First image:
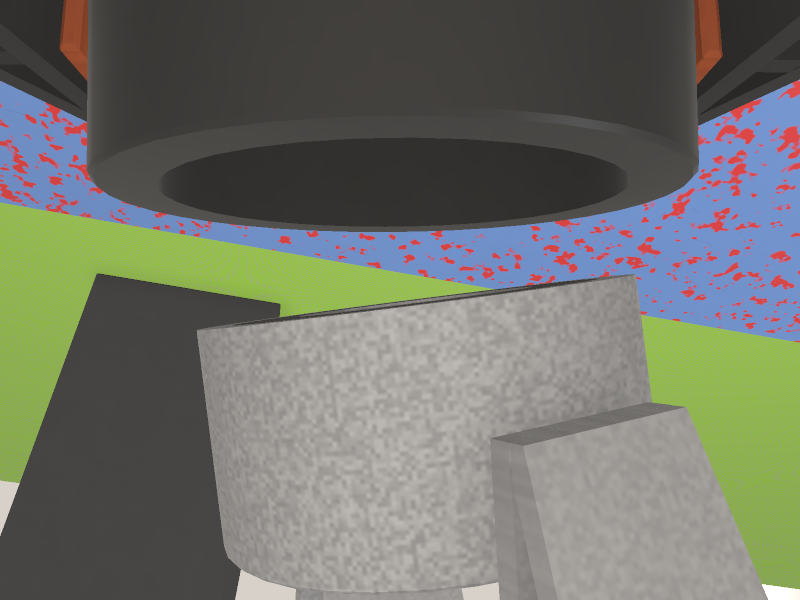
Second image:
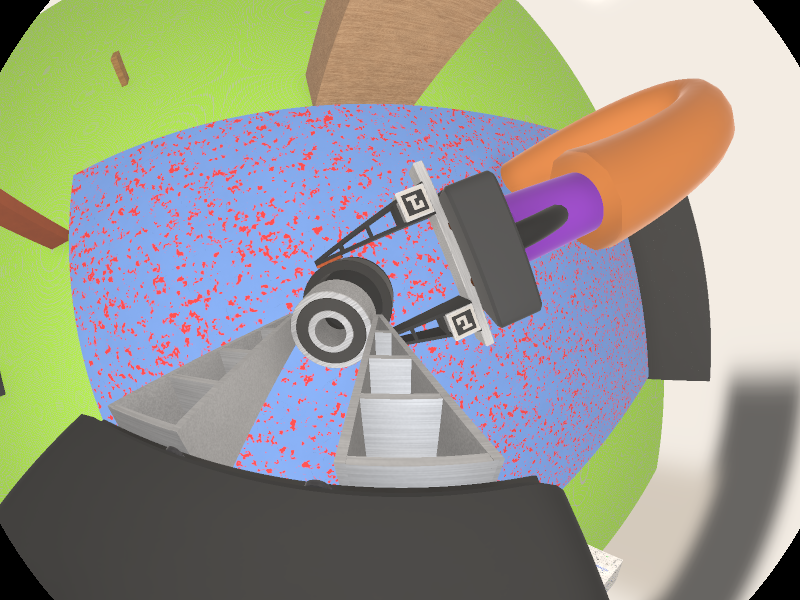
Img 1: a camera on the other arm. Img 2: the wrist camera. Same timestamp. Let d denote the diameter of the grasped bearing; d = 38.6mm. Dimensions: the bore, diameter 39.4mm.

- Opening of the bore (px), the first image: [394, 195]
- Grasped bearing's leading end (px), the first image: [414, 301]
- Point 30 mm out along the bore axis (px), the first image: [398, 544]
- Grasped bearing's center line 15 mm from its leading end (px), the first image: [435, 464]
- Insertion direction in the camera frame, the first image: [-0.01, -1.00, 0.05]
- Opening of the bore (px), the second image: [346, 306]
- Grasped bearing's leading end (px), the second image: [338, 316]
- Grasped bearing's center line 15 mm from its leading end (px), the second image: [332, 328]
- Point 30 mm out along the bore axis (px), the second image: [332, 322]
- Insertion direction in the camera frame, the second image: [0.00, -0.21, 0.98]
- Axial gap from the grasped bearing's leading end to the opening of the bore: 9.2 mm
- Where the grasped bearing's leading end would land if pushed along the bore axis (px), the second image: [342, 311]
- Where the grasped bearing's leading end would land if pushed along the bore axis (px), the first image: [413, 201]
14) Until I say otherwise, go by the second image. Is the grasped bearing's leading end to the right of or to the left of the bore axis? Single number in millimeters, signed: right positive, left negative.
-2.2
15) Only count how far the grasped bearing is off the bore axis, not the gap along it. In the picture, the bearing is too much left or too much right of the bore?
Too much left
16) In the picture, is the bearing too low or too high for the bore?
It's too low in the picture.
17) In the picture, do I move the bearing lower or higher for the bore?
Move it higher in the picture.
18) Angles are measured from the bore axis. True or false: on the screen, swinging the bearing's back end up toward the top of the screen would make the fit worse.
False
